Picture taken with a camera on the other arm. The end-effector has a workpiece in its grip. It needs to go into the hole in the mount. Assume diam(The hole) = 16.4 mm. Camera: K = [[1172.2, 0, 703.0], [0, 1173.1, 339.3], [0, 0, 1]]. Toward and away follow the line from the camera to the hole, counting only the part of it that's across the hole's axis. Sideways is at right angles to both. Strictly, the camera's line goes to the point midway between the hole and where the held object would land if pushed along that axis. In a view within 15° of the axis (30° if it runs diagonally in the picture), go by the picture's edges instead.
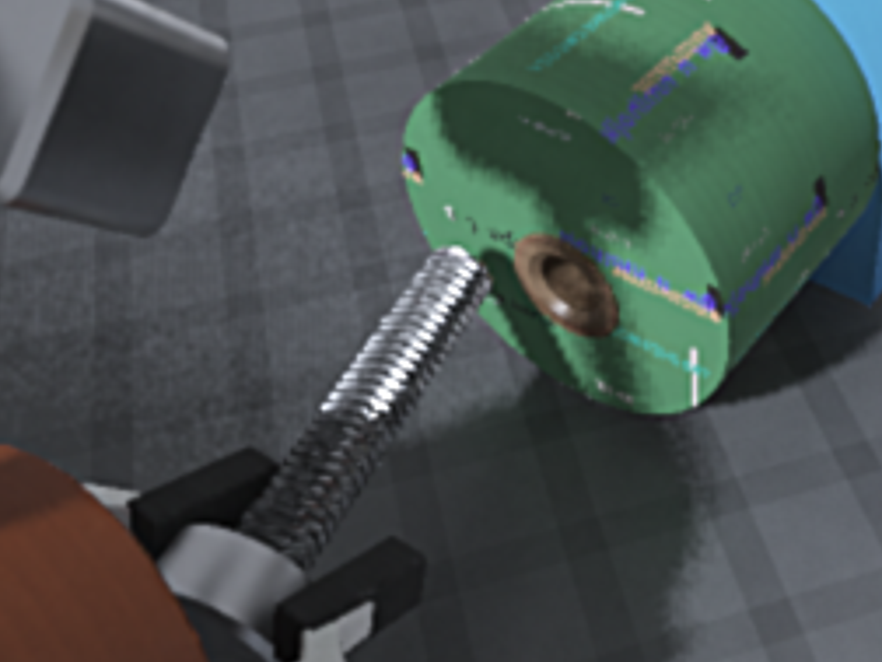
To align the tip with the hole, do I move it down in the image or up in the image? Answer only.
Down

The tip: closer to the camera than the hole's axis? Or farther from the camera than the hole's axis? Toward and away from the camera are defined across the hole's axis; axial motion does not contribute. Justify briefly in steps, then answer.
Tip at (462, 271), hole at (563, 289)
Gap along the axis ≈ 9.6 mm
Pushed straight in, it lands at (489, 246)
Its miss has a component of 24.9 px farther from the camera
Scale that way ≈ 2.22 px/mm
Offset = 24.9 / 2.22 = 11.2 mm
Answer: Farther

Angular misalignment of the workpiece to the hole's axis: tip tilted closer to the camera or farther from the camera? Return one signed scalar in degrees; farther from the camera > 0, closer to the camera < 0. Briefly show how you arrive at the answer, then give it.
If it were straight, the workpiece would be seen about 62° from end-on
It's seen about 53° from end-on
Its back end leans 62 - 53 = 9° closer to the camera, so its tip points farther from the camera
Answer: 9

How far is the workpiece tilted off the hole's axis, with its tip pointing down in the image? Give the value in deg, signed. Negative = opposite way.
-11

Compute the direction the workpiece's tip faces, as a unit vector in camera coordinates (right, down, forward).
[0.32, -0.70, 0.64]

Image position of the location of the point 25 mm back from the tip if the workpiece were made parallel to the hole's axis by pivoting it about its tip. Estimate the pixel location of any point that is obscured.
(385, 339)
